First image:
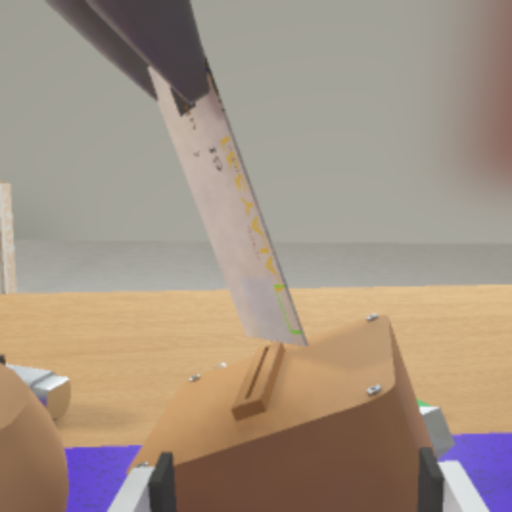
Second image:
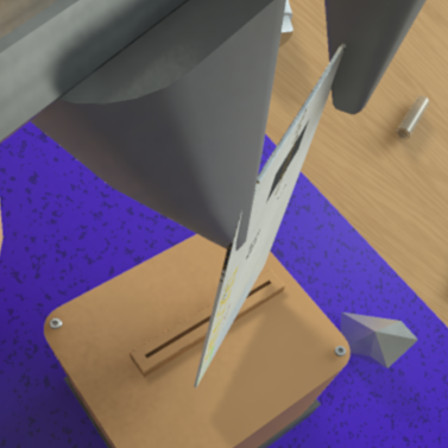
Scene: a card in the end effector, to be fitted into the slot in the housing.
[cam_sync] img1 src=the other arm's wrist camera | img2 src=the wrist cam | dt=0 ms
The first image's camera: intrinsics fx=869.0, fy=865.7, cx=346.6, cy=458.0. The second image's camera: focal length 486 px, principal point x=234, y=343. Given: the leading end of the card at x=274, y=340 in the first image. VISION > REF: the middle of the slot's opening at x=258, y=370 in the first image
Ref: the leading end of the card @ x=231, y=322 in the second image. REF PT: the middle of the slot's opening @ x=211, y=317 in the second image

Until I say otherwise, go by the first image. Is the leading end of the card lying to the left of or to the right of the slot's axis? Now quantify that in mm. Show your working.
Tip at x=274, y=340, slot at x=258, y=370
Gap along the axis ≈ 6.5 mm
Pushed straight in, it lands at x=282, y=360
Its miss has a component of 26.2 px right
Scale that way ≈ 3.25 px/mm
Offset = 26.2 / 3.25 = 8.1 mm
Final answer: 8.1 mm right
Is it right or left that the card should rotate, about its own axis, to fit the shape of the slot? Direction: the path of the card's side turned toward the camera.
left
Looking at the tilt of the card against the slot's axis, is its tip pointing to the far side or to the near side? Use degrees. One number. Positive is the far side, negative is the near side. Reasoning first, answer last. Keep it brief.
If it were straight, the card would be seen about 78° from end-on
It's seen about 80° from end-on
Its back end leans 80 - 78 = 2° to the far side, so its tip points to the near side
Final answer: -2
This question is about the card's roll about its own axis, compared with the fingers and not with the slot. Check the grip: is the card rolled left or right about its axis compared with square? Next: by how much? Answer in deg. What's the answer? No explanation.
10 degrees right
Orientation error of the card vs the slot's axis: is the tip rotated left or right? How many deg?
2 degrees left
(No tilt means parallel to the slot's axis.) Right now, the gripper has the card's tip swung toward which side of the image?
Left
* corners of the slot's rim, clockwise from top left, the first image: x=265, y=347, x=269, y=346, x=250, y=397, x=244, y=398
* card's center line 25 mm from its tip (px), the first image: x=245, y=262
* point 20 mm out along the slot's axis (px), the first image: x=233, y=309
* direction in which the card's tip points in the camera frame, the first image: [0.32, 0.89, 0.32]
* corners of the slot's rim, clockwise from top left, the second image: x=146, y=353, x=267, y=280, x=270, y=283, x=148, y=357
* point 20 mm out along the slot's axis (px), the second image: x=215, y=288
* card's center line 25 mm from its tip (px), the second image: x=244, y=283
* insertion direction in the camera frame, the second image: [-0.11, 0.41, 0.91]
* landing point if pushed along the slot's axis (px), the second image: x=229, y=330
